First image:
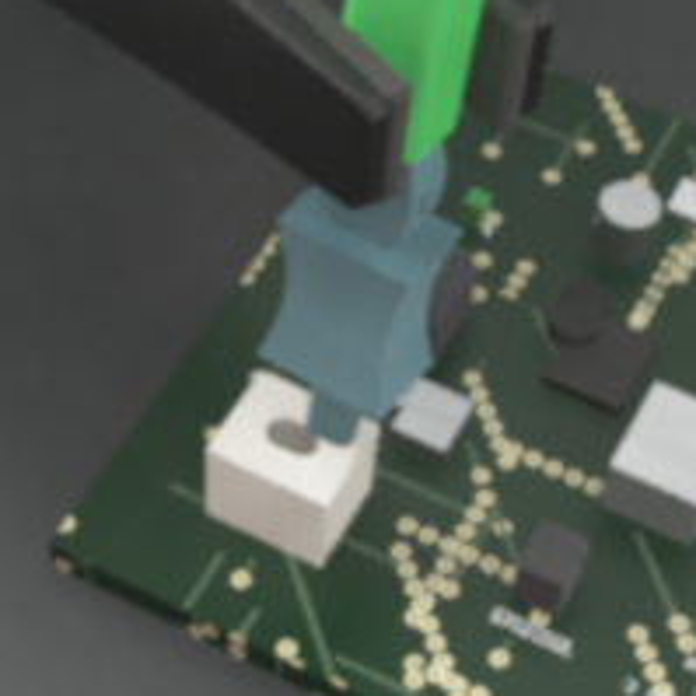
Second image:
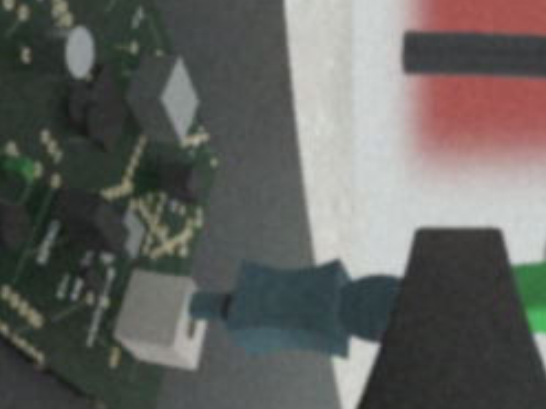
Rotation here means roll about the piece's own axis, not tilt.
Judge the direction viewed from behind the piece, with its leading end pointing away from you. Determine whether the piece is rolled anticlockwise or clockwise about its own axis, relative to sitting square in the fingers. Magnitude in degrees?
19° anticlockwise
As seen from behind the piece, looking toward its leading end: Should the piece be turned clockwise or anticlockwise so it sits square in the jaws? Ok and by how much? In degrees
19° clockwise
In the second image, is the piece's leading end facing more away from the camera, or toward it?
Away
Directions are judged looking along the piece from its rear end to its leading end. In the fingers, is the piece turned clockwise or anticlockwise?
Anticlockwise
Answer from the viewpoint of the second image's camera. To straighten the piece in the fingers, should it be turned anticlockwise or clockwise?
Clockwise
